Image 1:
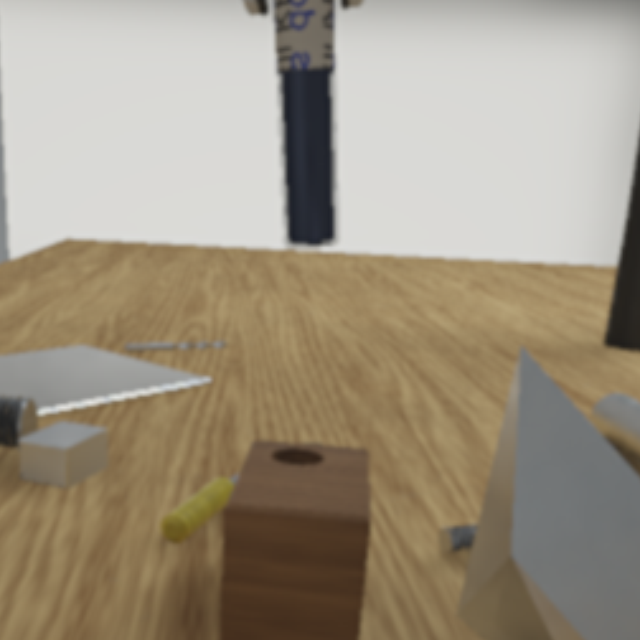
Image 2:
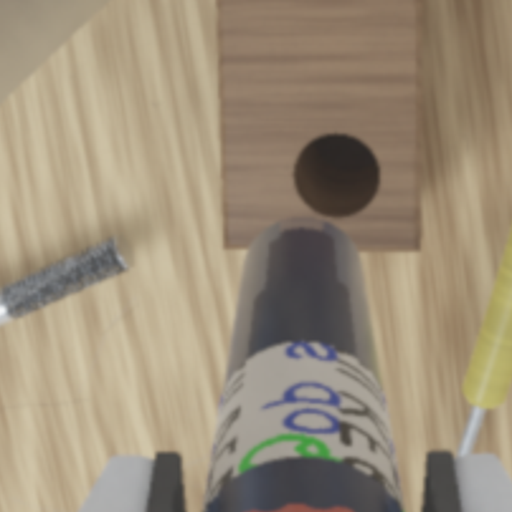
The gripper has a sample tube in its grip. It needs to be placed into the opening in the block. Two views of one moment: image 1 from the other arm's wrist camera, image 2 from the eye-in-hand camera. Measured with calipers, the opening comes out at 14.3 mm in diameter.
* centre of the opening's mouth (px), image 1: (297, 456)
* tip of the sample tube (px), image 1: (311, 245)
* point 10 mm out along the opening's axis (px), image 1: (300, 420)
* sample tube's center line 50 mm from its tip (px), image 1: (304, 16)
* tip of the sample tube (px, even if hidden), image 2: (302, 271)
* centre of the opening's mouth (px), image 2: (336, 175)
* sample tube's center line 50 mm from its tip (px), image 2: (303, 488)
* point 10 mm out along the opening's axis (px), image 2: (332, 190)
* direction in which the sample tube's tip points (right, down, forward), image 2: [0.00, -0.19, 0.98]
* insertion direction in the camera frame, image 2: [0.10, -0.19, 0.98]
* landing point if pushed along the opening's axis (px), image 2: (337, 166)
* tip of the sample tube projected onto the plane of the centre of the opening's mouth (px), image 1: (296, 458)
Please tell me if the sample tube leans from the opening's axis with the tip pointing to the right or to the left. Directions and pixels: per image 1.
right
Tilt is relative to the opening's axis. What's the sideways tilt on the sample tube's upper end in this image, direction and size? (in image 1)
Left, 6°
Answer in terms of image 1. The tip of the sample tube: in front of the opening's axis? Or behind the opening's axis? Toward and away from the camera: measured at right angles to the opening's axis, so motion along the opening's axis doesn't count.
in front
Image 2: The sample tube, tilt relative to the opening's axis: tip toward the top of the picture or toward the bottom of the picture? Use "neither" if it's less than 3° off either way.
neither
